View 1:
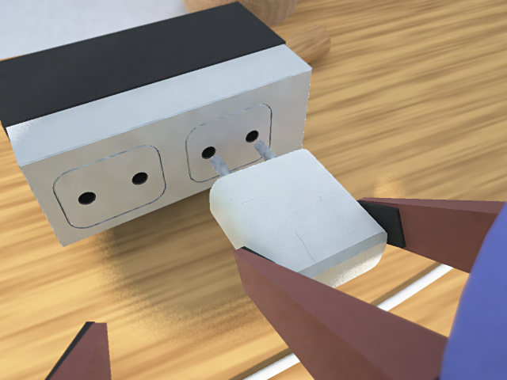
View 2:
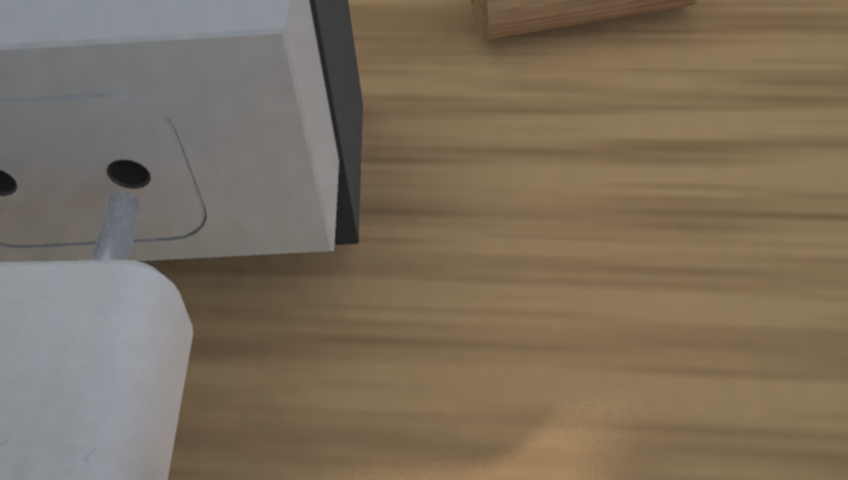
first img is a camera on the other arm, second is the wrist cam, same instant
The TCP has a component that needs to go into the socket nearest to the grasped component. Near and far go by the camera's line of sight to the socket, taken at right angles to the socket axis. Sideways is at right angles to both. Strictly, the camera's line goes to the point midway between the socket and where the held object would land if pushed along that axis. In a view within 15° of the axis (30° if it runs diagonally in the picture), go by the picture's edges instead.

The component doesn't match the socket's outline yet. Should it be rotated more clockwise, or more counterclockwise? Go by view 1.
It should be rotated more counterclockwise.
